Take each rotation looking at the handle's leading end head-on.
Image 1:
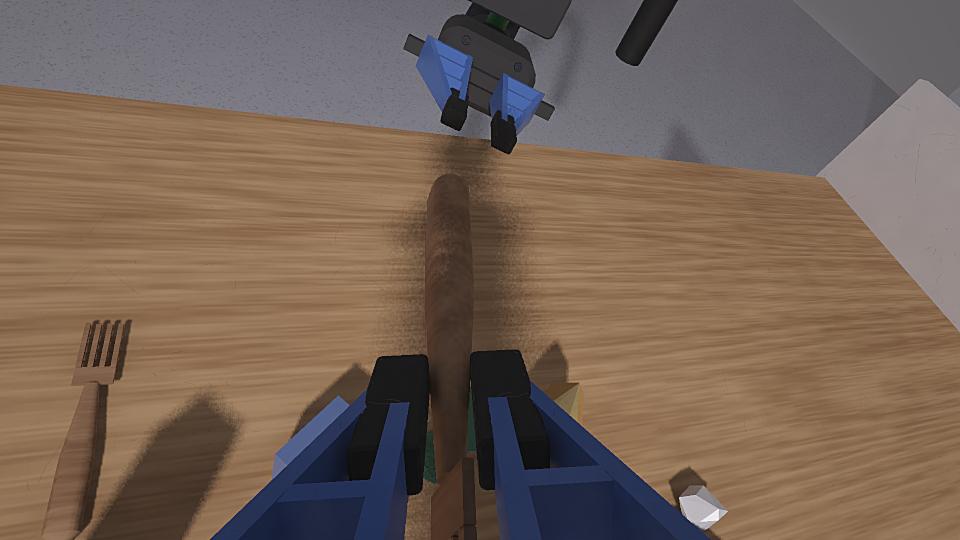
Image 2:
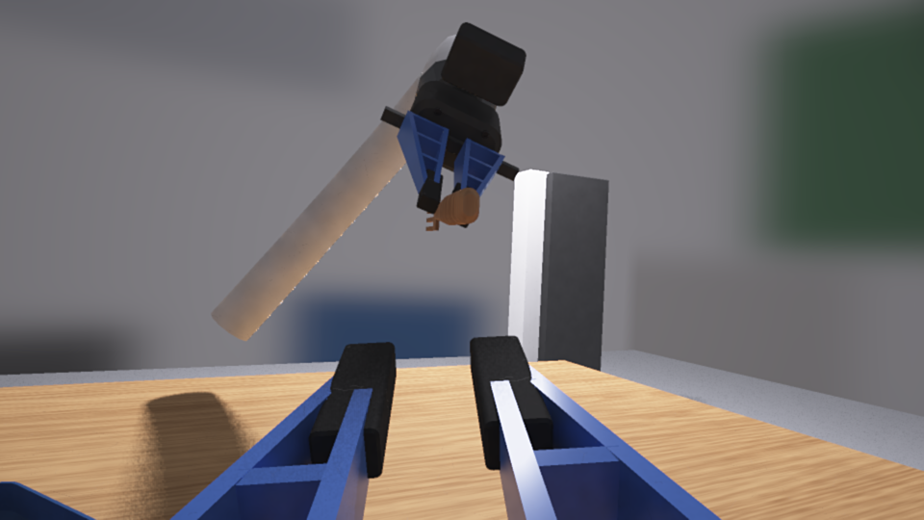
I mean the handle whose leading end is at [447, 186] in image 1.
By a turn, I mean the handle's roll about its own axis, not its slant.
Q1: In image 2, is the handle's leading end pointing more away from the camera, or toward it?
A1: Toward
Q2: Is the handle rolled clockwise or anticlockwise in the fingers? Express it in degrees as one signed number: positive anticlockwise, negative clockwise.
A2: +19.1
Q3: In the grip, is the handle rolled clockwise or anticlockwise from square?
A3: Anticlockwise
